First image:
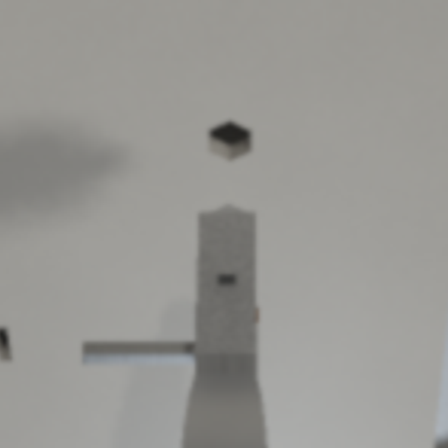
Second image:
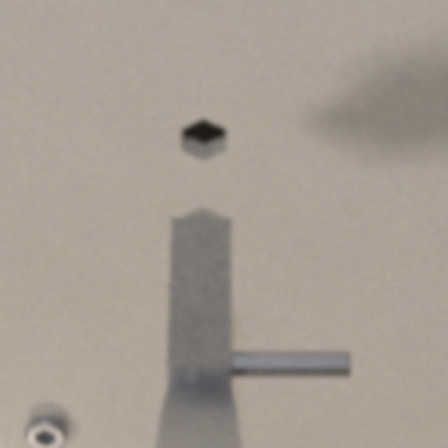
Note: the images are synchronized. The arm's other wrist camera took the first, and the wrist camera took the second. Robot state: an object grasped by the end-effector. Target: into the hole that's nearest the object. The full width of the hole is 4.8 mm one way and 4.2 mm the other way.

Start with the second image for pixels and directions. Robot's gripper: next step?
It's lined up and straight, so slide it straight in.

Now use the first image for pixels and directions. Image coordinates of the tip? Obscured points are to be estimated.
(228, 219)

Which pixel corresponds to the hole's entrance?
(230, 141)

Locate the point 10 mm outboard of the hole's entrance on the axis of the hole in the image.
(229, 205)

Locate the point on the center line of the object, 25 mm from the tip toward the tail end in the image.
(225, 411)

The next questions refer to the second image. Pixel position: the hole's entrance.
(203, 140)

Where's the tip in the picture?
(202, 223)

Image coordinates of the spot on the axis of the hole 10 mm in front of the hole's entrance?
(202, 208)

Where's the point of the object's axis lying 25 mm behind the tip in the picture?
(199, 426)

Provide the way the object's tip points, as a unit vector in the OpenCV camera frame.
[0.00, -0.73, 0.68]

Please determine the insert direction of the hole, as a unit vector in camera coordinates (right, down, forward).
[0.00, -0.73, 0.68]

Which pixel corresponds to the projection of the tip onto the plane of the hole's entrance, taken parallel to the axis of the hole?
(203, 140)

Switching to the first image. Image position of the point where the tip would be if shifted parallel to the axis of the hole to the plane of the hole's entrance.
(230, 141)

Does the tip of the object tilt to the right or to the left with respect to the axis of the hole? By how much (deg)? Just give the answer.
0 degrees
